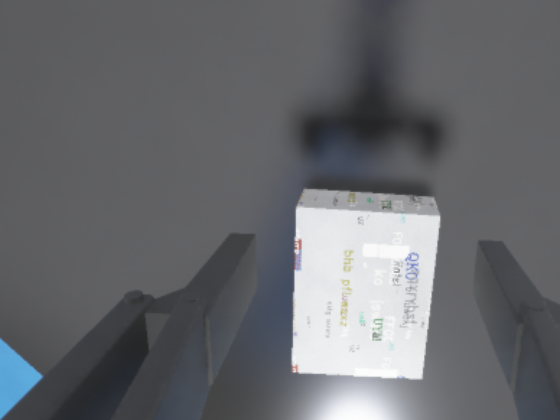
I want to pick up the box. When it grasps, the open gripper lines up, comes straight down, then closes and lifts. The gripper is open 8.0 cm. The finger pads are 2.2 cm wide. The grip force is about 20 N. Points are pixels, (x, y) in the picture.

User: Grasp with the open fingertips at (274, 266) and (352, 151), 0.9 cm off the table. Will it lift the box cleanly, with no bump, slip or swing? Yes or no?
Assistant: No
